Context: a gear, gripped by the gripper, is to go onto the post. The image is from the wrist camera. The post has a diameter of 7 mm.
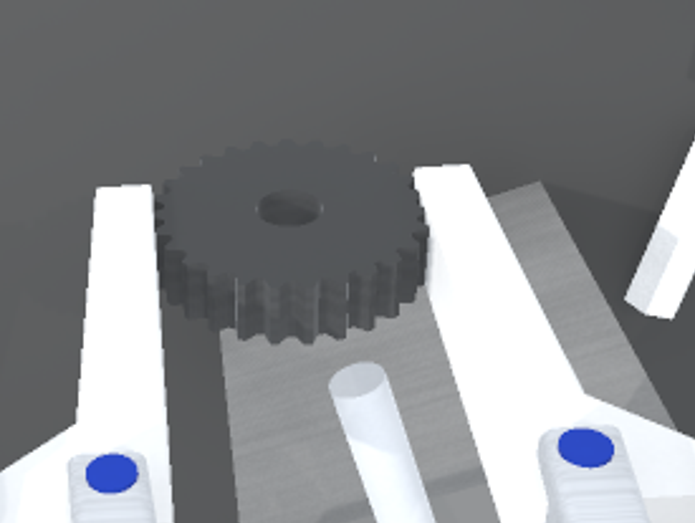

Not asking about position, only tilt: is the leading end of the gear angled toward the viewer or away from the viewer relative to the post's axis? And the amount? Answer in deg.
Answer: Away, 6.7 degrees

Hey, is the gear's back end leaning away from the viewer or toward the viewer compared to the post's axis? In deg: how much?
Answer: Toward, 6.7 degrees

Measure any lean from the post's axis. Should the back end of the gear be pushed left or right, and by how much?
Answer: Left, 16.6°

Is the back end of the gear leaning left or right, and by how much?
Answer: Right, 16.6°

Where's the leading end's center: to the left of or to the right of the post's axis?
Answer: Left
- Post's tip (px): (356, 380)
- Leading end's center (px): (288, 262)
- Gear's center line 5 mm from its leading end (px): (289, 225)
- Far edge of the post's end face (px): (351, 365)
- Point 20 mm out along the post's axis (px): (309, 242)
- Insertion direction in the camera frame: [0.36, 0.79, 0.49]
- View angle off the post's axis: 55.7 degrees
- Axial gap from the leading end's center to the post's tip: 0.0184 m
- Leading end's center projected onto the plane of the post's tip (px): (333, 387)
